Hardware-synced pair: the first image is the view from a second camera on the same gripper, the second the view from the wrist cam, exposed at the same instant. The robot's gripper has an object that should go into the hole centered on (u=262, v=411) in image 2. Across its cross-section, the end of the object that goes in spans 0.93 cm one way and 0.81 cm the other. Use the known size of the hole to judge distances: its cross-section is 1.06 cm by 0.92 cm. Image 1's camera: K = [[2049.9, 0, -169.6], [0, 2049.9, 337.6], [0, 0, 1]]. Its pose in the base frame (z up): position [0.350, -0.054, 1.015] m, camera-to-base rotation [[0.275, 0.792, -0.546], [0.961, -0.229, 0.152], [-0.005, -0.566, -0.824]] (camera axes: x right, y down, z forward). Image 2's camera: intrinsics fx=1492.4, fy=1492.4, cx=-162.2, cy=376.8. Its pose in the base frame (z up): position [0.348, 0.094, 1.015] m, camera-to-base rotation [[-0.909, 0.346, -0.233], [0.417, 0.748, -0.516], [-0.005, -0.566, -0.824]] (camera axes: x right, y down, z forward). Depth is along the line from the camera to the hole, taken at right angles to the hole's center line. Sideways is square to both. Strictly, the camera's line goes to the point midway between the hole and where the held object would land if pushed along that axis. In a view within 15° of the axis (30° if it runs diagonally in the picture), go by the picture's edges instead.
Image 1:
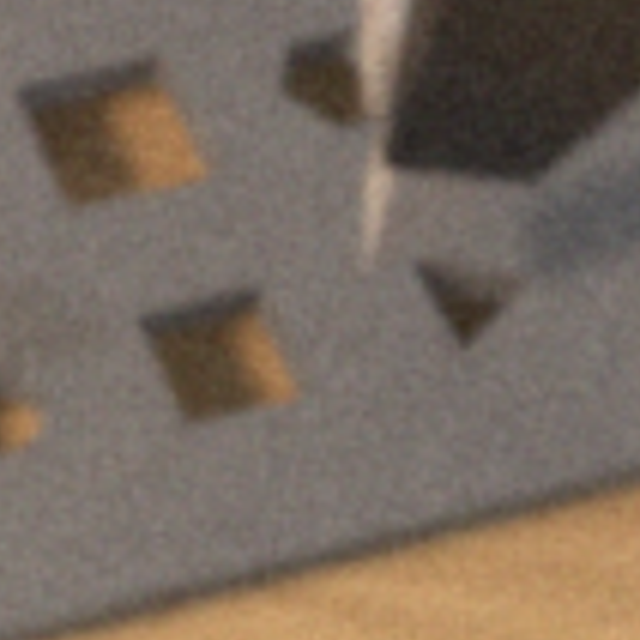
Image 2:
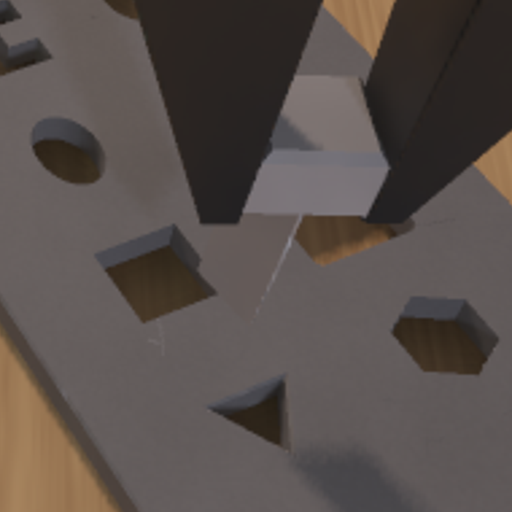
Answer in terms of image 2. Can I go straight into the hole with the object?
Not yet. Tilt the object's upper end 2.2° to the left and 2.8° toward the viewer, pivoting on its lower end. Twist it 24.1° anticlockwise, as seen from its upper end. Move the object 7.0 mm to the right and 6.2 mm toward the viewer. Then push it straight in.
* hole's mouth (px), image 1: (467, 293)
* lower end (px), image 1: (398, 232)
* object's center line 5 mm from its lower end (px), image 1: (410, 191)
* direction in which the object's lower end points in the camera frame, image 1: [0.02, 0.61, 0.79]
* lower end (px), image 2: (241, 290)
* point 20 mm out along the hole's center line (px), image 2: (305, 307)
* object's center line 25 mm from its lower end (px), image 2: (308, 130)
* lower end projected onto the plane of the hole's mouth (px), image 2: (219, 350)
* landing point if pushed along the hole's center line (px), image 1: (367, 315)
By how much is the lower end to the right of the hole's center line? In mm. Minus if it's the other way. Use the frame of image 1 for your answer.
-7.1
